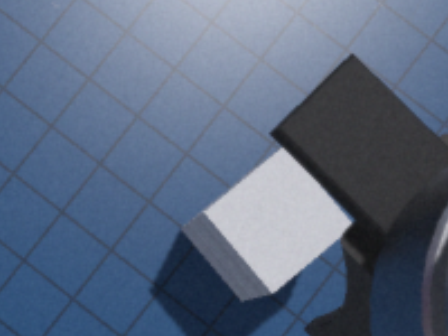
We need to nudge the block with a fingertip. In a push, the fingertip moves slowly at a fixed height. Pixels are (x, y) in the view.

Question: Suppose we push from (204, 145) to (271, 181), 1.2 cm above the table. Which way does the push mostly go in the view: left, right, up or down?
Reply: right

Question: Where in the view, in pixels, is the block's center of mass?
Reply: (262, 227)

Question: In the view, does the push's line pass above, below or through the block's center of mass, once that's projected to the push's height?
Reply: Above it

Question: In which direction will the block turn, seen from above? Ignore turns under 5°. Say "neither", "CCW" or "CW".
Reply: CW
